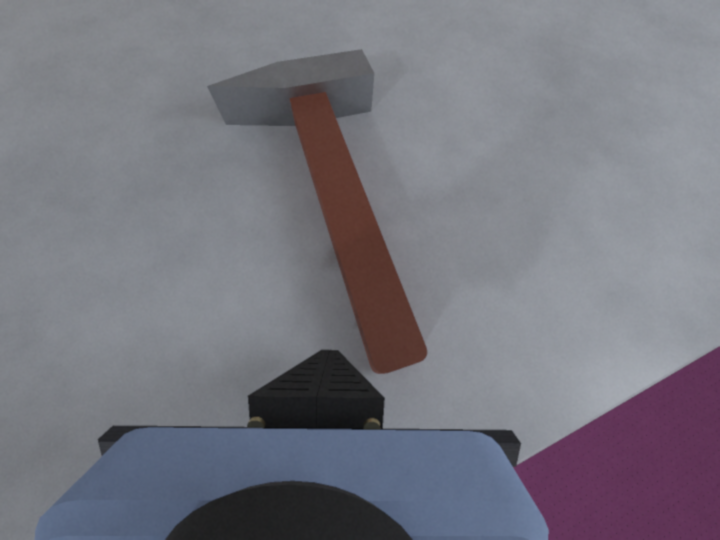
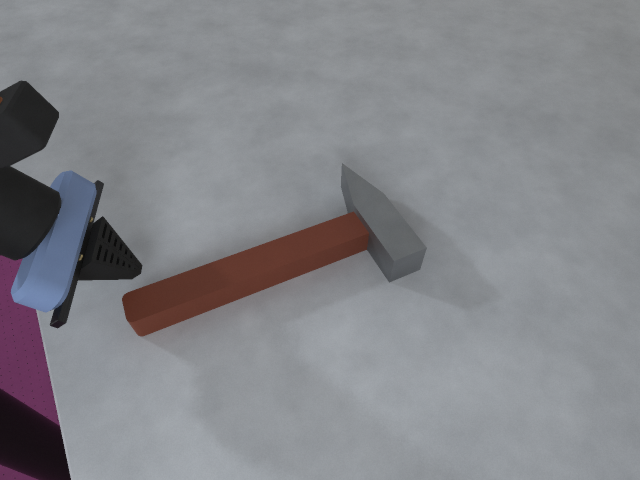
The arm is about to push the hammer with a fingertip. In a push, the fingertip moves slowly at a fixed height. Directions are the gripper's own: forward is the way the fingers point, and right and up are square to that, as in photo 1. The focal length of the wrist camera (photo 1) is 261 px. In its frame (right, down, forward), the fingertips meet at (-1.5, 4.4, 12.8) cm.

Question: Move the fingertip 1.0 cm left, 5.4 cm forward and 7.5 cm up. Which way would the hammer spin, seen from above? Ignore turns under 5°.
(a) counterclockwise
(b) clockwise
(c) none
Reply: c
